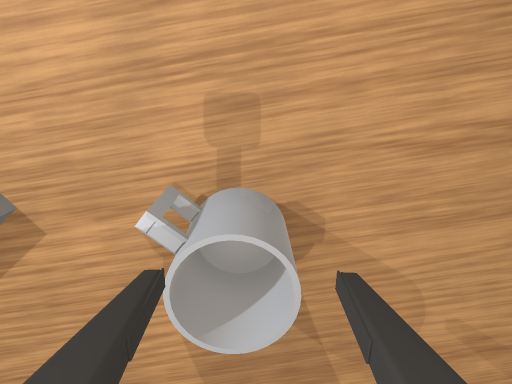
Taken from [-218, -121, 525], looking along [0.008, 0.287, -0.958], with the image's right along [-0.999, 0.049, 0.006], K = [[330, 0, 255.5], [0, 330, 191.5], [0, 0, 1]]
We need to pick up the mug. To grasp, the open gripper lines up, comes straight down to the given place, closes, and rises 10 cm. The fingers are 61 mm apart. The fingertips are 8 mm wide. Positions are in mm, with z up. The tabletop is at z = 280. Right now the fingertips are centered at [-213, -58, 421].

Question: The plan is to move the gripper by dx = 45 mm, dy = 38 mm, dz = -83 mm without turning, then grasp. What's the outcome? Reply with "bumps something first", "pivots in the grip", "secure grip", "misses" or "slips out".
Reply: secure grip
